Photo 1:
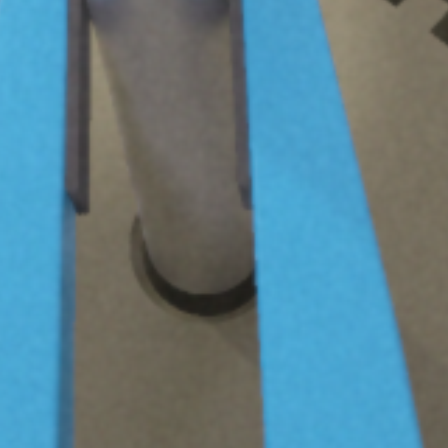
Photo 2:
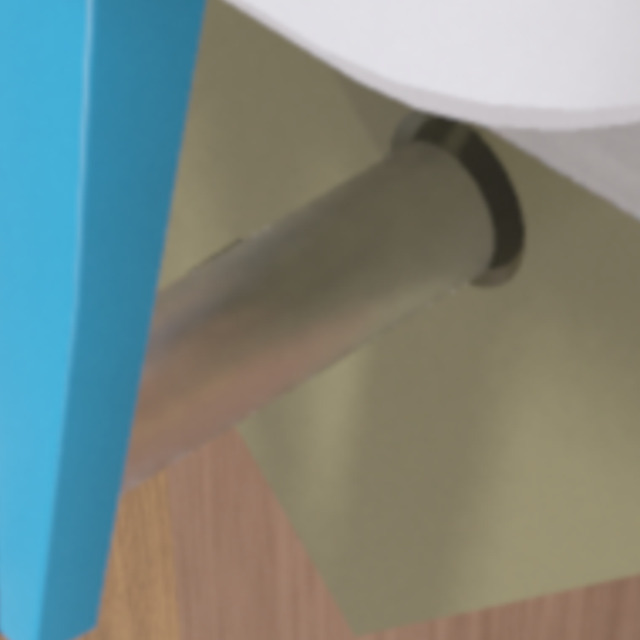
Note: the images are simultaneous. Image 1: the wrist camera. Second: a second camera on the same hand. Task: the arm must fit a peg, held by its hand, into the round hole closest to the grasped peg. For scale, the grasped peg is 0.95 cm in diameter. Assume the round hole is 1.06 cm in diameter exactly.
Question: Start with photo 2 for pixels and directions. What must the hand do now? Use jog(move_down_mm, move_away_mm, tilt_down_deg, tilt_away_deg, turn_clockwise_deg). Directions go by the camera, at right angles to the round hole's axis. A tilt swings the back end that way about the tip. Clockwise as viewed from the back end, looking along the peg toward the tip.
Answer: jog(-0.2, -0.2, 0, 0, 0)

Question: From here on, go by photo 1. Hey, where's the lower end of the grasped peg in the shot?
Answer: (204,234)

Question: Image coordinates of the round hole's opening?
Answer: (206,243)

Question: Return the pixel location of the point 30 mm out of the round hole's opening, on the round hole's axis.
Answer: (168,54)

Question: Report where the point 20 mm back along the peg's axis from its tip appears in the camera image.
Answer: (181,112)

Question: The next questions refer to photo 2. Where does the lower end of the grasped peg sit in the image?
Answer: (441,211)

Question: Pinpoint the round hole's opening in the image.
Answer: (456,199)

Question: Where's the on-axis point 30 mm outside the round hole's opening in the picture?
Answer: (87,422)

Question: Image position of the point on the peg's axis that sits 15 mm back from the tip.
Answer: (261,319)

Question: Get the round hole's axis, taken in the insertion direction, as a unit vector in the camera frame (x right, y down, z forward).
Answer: [0.79, -0.52, 0.31]

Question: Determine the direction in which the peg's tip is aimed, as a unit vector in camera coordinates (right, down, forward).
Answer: [0.80, -0.52, 0.31]

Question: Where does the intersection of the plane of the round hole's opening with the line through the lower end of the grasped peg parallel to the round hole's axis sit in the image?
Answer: (456,202)

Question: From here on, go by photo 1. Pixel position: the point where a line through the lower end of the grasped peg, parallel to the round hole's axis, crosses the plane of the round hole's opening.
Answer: (205,240)
